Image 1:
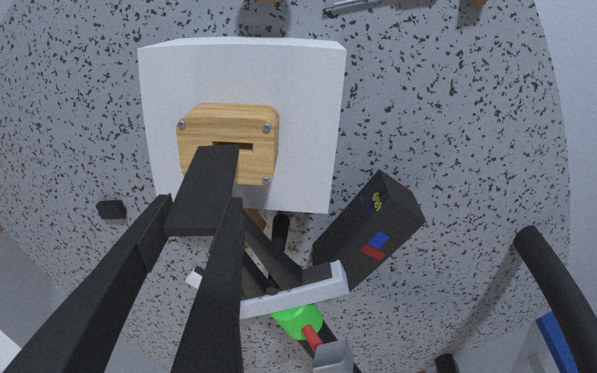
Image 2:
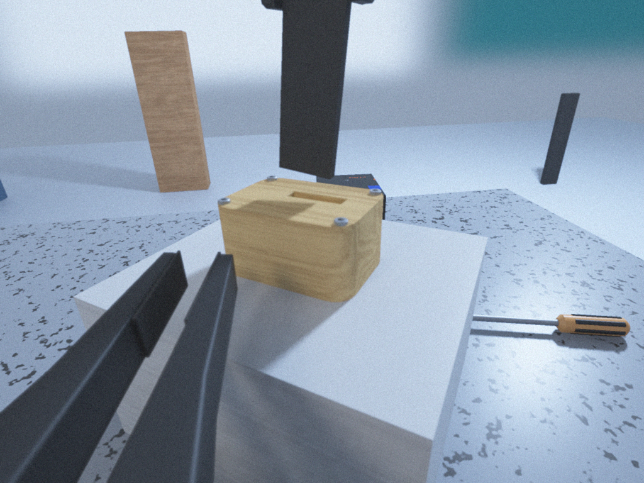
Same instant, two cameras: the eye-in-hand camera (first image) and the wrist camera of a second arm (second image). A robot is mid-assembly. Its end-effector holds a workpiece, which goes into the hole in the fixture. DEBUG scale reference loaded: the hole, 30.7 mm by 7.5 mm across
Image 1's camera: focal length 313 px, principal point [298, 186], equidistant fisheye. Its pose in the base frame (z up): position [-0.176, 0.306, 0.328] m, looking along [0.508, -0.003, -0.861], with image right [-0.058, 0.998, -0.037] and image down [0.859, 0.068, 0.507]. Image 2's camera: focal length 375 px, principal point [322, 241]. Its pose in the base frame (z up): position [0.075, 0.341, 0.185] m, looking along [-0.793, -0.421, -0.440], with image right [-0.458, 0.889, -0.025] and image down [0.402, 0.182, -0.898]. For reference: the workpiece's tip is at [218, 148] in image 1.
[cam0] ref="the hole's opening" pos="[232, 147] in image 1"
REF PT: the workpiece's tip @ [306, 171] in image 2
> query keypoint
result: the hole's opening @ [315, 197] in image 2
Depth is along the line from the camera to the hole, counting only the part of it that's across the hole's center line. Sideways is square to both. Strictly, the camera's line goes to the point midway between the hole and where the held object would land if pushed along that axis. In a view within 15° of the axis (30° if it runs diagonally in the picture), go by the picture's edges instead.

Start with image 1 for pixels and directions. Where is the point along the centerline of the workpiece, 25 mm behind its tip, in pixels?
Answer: [213, 165]
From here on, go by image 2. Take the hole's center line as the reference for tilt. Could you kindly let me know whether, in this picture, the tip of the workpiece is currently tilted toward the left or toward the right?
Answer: The tip is tilted toward the left.
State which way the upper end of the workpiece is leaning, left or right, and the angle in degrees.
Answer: Right, 6 degrees
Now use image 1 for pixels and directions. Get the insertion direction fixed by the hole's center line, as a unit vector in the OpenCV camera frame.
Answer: [0.04, -0.51, 0.86]
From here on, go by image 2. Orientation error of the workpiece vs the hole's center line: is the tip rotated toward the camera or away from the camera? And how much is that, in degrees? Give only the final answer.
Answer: 4 deg away
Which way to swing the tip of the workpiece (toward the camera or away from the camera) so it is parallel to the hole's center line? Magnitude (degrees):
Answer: 4 deg toward
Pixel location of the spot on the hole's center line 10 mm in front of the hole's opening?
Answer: [315, 178]
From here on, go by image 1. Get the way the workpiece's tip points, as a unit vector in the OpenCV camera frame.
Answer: [-0.09, -0.52, 0.85]
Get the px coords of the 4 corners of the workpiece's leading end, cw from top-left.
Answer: [198, 146], [238, 144], [239, 151], [199, 153]
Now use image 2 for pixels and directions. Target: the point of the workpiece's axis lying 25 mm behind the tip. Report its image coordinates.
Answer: [309, 121]
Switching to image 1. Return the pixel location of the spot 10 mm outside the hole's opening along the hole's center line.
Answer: [228, 152]
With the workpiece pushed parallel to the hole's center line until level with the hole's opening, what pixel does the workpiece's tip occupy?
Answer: [222, 142]
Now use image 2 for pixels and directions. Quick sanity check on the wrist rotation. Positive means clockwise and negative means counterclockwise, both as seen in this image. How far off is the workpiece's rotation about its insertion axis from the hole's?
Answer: -3°
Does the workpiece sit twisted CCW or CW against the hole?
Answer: It sits twisted 3° CCW.
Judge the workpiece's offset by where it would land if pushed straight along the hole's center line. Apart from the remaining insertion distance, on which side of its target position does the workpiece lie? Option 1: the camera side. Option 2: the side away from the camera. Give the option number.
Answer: 2
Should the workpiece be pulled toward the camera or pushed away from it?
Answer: pulled
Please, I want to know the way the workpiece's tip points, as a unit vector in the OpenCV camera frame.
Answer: [-0.08, 0.86, 0.50]
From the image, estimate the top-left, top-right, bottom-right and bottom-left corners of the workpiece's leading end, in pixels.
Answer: [278, 167], [284, 164], [334, 176], [330, 179]
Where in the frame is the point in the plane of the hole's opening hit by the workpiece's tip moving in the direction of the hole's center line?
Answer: [307, 193]
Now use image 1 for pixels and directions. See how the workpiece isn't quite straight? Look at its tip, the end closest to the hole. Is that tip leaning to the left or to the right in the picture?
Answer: Left
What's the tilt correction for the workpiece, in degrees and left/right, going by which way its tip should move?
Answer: 6° right
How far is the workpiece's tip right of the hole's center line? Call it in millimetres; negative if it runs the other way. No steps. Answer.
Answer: -7.7
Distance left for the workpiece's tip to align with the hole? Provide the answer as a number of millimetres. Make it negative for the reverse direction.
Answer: -7.7
